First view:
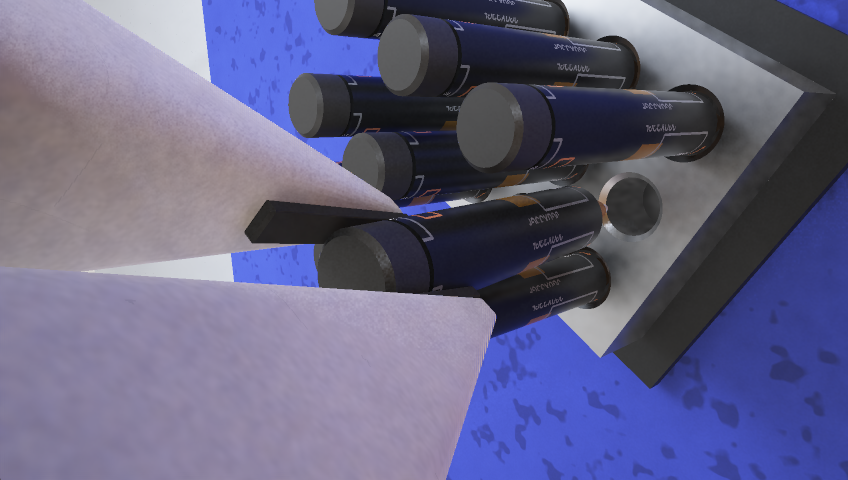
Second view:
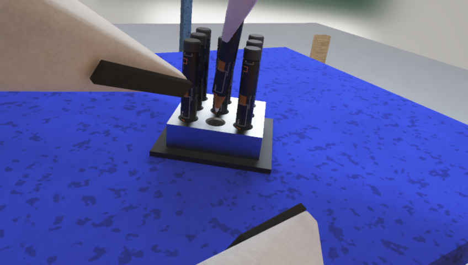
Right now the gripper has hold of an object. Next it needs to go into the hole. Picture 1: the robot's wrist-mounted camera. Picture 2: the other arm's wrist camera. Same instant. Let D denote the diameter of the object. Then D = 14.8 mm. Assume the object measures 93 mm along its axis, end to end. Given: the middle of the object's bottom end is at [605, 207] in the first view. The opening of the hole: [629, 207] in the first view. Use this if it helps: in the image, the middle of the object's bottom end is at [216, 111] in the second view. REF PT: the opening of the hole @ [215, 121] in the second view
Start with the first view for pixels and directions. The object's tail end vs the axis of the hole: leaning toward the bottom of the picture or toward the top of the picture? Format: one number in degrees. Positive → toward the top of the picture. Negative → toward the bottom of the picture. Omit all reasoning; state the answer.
-2
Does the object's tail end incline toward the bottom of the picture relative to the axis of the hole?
Yes
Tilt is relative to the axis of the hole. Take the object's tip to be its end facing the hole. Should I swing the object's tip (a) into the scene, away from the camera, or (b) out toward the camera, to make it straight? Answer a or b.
b
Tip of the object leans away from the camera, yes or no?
Yes
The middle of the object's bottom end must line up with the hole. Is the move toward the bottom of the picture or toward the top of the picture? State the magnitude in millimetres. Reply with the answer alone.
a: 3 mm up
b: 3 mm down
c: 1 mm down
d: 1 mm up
c
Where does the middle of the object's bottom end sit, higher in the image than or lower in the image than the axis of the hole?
Higher
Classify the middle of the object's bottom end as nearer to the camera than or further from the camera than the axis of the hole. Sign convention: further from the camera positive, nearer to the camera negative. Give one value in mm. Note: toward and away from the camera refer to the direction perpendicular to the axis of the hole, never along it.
1
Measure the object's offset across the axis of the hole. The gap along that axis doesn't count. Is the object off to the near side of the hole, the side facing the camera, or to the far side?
far
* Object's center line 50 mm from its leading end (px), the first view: [508, 236]
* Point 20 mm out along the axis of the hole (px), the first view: [586, 215]
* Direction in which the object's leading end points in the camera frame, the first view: [0.61, -0.15, 0.78]
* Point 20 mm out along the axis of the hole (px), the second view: [217, 101]
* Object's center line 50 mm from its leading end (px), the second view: [226, 62]
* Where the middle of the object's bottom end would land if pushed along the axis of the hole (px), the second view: [215, 121]
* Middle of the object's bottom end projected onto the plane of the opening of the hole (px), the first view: [624, 204]
